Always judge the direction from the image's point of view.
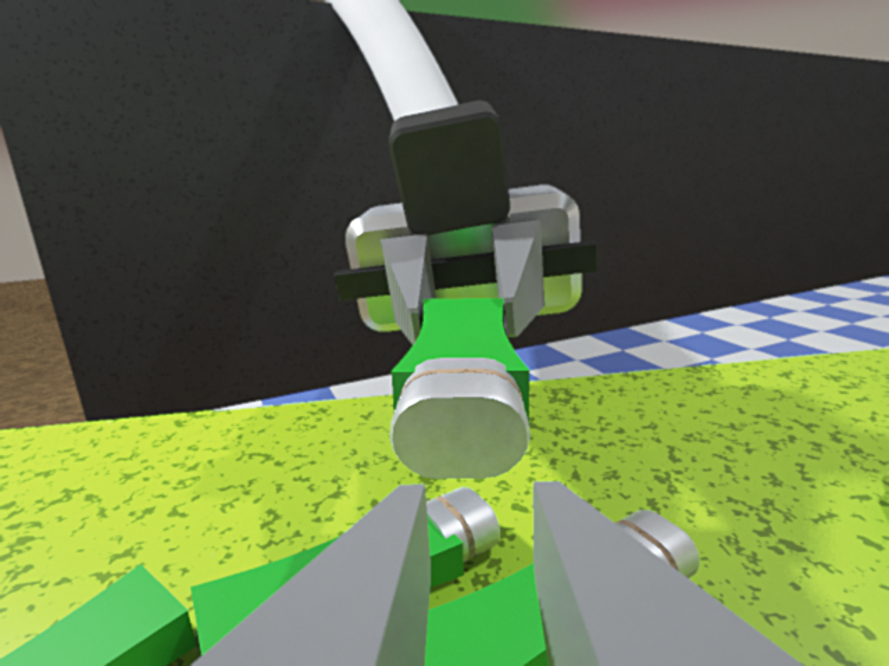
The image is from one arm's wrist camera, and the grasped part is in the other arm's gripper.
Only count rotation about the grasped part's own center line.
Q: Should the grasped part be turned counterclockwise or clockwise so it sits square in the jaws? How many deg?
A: counterclockwise, 6°
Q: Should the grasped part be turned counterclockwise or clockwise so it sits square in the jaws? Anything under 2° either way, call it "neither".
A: counterclockwise
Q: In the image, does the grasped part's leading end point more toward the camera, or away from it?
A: toward
